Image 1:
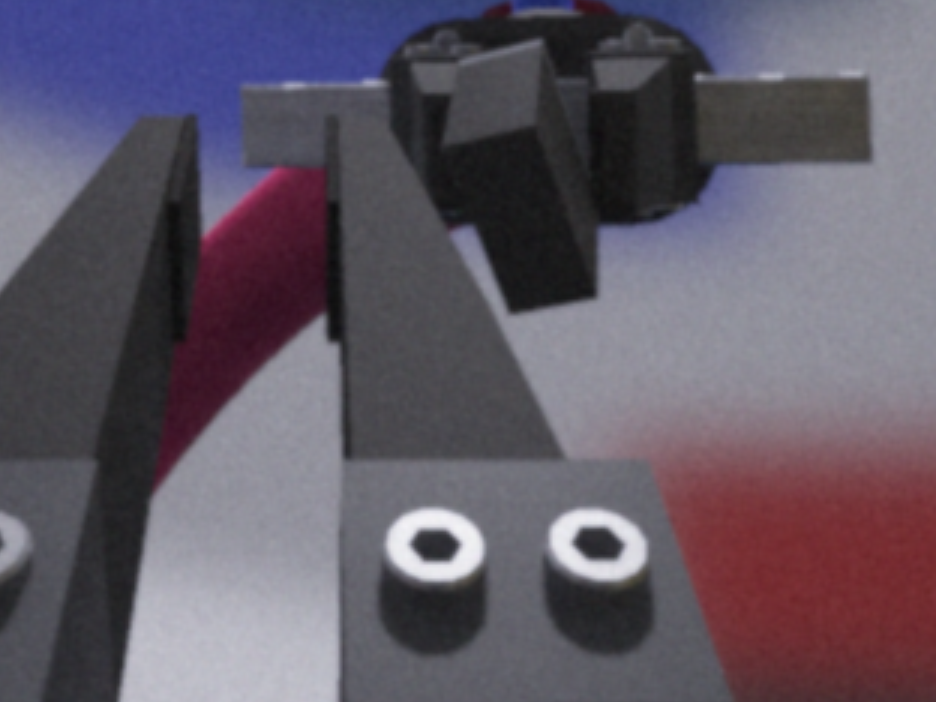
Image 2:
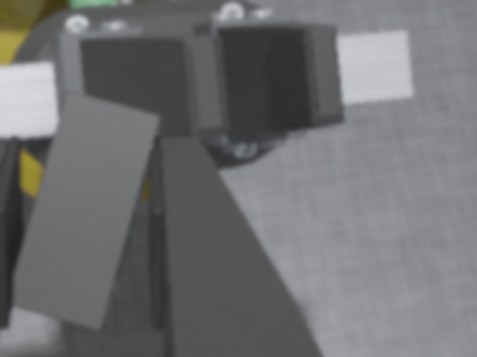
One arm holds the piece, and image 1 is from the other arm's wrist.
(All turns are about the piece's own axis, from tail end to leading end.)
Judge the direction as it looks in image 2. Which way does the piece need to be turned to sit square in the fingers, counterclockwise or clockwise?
counterclockwise

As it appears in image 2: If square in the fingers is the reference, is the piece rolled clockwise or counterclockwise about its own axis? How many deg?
clockwise, 16°

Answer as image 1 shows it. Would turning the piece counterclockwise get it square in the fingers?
no

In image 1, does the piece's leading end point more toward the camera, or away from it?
toward
